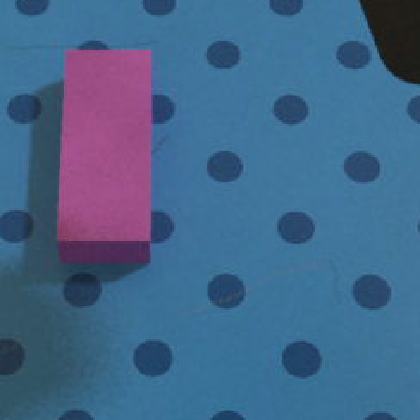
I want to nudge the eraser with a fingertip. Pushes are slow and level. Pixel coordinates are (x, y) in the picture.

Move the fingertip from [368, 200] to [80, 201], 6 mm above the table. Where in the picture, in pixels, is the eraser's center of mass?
[107, 153]

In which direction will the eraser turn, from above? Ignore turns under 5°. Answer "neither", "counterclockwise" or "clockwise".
clockwise
